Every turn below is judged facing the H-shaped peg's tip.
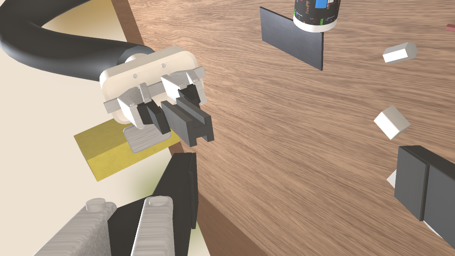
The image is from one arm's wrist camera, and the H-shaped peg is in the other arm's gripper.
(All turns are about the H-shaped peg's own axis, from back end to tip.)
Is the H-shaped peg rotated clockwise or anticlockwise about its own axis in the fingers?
clockwise
